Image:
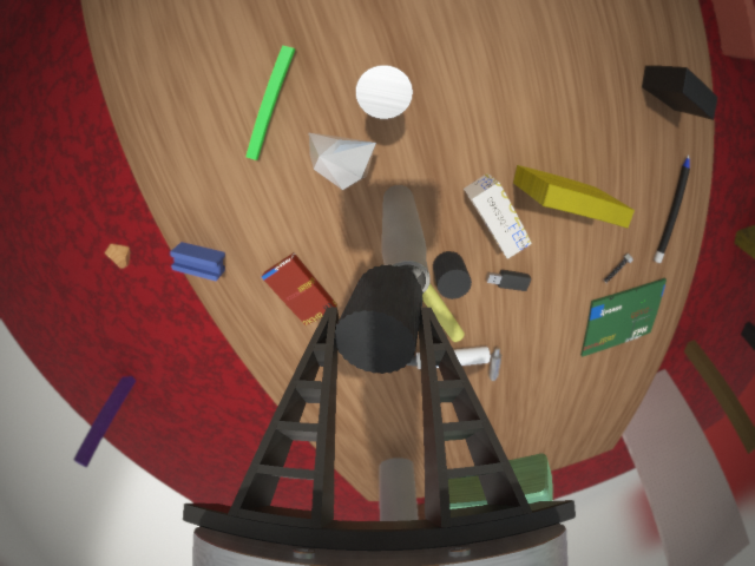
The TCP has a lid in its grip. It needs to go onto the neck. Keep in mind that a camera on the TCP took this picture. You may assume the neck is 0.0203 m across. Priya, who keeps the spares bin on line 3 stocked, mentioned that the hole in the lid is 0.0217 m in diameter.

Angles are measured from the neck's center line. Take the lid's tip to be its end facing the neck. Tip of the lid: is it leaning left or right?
Right.
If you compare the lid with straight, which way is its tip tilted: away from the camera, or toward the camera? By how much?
Away from the camera, 3.1 degrees
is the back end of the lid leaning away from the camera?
no
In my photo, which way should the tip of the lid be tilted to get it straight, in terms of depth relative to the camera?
Toward the camera
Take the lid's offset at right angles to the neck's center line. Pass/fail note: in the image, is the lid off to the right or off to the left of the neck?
Off to the left
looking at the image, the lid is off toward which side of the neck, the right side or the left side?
the left side
